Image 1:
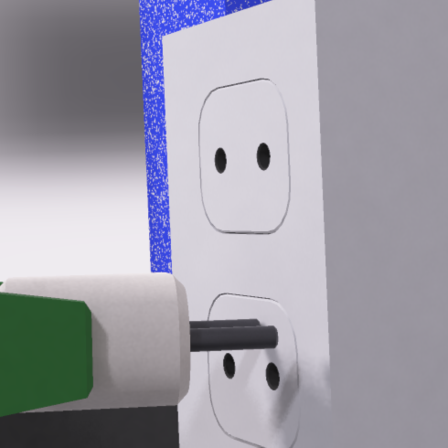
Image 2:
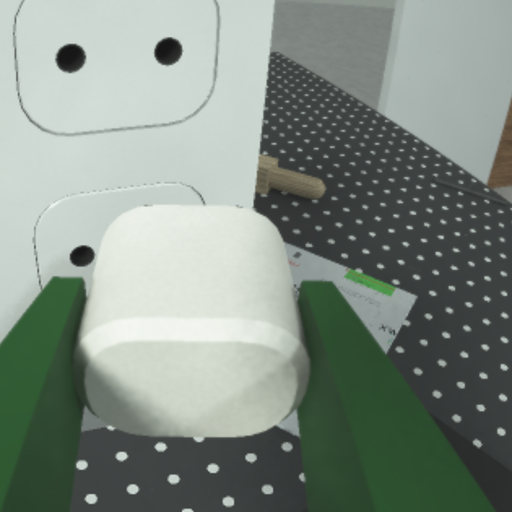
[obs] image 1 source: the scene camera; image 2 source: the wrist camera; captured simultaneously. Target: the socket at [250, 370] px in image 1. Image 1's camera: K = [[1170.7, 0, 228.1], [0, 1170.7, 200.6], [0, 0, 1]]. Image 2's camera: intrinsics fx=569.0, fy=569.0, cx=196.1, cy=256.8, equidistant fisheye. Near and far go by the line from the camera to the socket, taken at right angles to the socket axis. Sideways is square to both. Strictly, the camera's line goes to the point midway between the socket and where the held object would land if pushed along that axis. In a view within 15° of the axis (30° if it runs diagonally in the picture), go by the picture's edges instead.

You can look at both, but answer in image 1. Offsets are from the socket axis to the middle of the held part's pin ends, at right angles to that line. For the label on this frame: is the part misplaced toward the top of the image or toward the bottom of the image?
Top
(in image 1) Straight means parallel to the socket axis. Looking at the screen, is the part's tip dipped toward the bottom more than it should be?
Yes
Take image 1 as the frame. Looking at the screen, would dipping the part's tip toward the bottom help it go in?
No
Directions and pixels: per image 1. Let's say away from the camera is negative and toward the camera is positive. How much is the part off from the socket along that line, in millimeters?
+16.4 mm
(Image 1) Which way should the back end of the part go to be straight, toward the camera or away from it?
Toward the camera, by 19°.
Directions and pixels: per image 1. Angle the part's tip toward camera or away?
away
